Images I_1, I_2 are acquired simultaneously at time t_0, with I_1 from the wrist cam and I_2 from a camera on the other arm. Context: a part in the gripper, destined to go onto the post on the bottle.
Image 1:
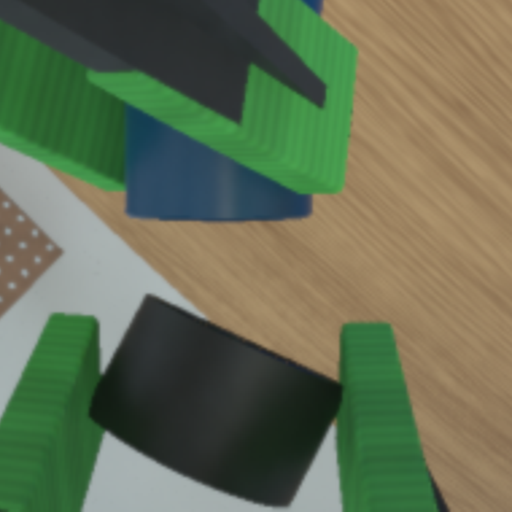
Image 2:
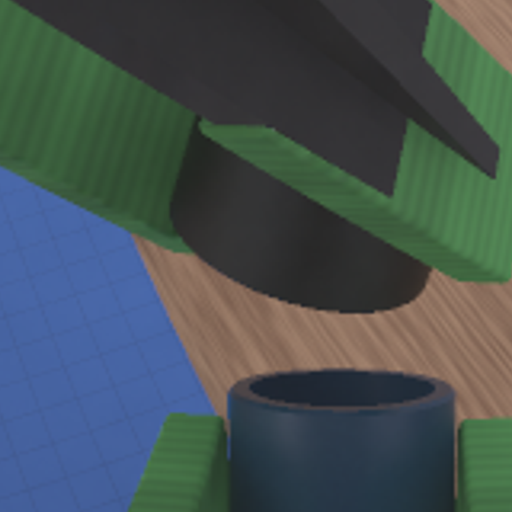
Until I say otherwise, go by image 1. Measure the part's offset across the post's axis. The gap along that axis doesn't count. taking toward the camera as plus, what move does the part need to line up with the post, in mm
-2.8 mm
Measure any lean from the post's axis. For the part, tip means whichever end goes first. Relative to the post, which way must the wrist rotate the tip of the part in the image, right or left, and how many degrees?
Left, 26 degrees
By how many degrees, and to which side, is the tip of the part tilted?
26° to the right
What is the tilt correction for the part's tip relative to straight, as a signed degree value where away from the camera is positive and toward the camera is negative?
-8°
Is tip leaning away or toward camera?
away
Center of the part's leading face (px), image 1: (247, 341)
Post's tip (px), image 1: (218, 218)
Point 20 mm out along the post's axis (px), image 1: (219, 365)
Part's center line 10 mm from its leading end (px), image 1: (213, 408)
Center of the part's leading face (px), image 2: (298, 241)
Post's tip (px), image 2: (342, 387)
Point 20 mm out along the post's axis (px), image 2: (342, 206)
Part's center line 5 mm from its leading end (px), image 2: (311, 201)
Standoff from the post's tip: 16.2 mm
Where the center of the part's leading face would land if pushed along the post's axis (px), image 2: (298, 387)
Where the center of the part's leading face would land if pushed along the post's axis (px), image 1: (247, 218)
